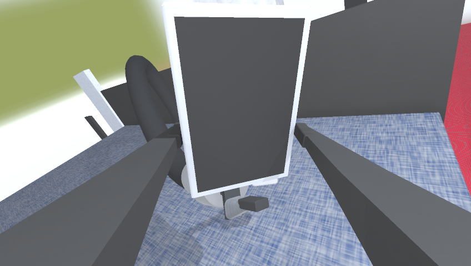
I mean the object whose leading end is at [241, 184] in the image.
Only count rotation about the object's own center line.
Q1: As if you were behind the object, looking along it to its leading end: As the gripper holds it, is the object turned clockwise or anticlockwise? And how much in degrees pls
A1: Anticlockwise, 16°
